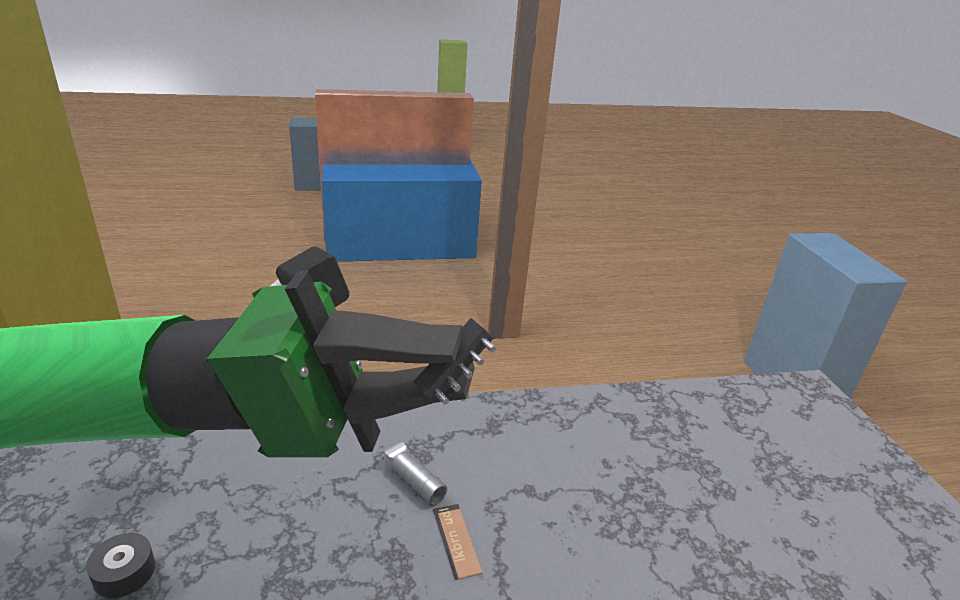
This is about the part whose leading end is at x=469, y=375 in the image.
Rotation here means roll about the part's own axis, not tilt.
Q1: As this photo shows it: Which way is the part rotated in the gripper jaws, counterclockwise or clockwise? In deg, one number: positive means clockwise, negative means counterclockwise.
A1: -24

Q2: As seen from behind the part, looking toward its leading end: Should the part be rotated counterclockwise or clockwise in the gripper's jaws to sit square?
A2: Counterclockwise
